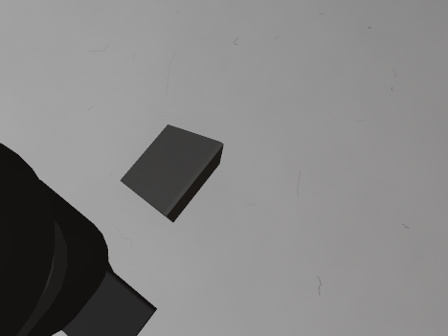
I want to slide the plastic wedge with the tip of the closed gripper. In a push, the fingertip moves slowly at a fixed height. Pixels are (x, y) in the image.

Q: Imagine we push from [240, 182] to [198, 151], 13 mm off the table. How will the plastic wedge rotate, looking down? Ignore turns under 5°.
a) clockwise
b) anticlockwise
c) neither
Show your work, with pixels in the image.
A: In the image, it goes mostly left.
The center of mass is at [176, 173].
The push's line passes above the center of mass.
Pushing left, above the center of mass, turns it counterclockwise.
Answer: b
